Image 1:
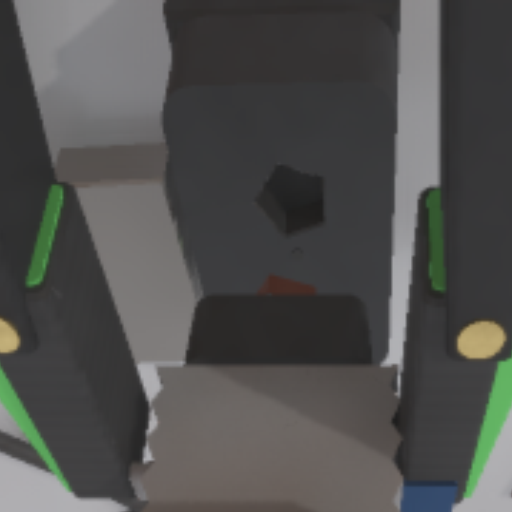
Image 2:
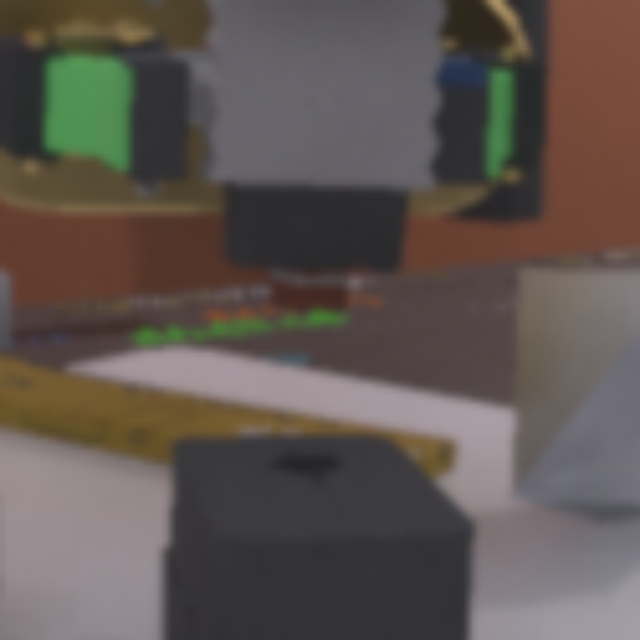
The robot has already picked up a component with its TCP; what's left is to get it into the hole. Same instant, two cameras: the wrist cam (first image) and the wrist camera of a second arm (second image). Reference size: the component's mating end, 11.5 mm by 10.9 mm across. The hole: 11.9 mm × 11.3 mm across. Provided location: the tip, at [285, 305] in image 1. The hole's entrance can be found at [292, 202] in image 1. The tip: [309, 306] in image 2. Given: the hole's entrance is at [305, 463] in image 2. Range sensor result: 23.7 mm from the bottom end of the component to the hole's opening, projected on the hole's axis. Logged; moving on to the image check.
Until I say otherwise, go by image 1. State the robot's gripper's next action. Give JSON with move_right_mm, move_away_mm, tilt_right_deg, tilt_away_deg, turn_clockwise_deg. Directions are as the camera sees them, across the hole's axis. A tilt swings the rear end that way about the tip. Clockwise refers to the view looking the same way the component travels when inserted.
{"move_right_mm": 0.1, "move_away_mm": 0.0, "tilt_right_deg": -1, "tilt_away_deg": 0, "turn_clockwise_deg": -1}
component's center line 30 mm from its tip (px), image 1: [278, 463]
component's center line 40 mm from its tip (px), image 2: [323, 31]
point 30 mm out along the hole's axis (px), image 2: [311, 263]
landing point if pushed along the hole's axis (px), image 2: [304, 463]
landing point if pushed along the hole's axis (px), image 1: [292, 202]
